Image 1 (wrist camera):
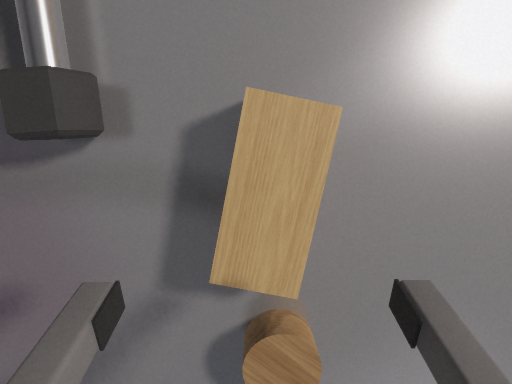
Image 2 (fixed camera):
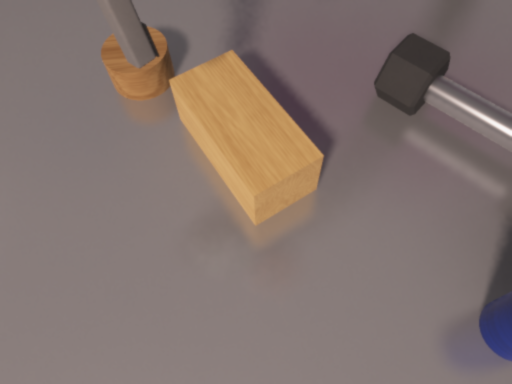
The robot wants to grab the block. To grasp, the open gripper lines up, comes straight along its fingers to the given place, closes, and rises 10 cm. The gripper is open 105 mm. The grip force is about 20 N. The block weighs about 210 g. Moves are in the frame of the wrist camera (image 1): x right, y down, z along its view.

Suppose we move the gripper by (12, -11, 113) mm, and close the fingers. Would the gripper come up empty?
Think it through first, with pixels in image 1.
Open fingertips: (202, 230) and (341, 229)
Their height above the table: 10 mm
Way in: clear.
The fingers overlap it by 42 mm from their tips.
Width at the pads: 60 mm
Once gripped, the pads press on it about 5° from head-on.
Weight: about 210 g
Center of mass: (271, 192)
The pads can hold that.
Answer: No.

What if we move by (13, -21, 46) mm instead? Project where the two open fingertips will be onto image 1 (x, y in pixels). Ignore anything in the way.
(183, 227) and (377, 226)

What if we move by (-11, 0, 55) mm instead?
(144, 262) and (330, 261)

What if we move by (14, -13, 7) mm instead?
(163, 256) and (416, 255)

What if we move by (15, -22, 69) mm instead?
(195, 221) and (366, 220)

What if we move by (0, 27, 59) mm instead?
(166, 307) and (347, 306)

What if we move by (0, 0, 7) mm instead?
(129, 288) and (384, 287)

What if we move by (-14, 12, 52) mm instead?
(136, 284) and (324, 282)
